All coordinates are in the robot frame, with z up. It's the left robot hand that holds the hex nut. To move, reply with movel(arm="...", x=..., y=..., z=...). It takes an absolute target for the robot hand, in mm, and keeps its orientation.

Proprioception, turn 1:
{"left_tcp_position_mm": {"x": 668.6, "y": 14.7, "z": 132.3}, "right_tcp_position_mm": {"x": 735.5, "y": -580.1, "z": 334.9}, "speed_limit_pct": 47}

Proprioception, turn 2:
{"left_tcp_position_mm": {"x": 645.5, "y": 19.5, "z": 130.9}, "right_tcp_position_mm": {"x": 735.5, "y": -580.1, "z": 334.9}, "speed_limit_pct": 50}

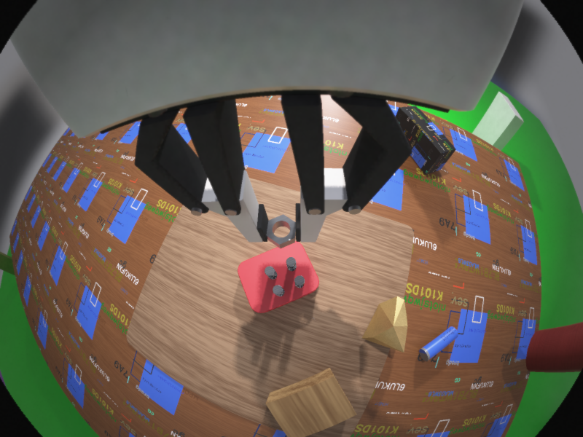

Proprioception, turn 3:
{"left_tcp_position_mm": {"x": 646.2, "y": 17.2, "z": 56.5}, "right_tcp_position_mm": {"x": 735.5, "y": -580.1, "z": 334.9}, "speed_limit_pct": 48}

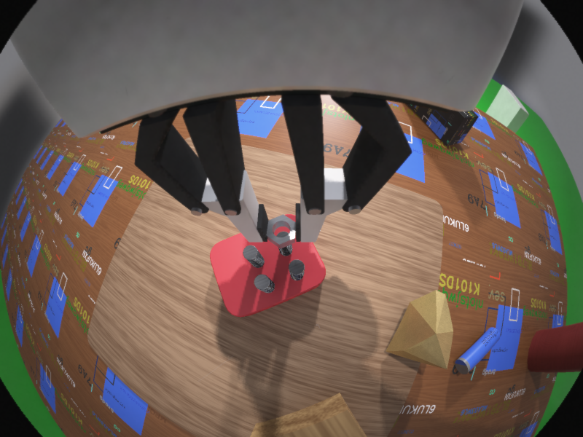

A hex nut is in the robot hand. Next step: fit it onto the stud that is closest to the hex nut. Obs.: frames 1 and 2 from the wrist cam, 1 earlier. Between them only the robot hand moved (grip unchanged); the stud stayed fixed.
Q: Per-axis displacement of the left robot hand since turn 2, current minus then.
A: {"x": 0.7, "y": -2.3, "z": -74.4}
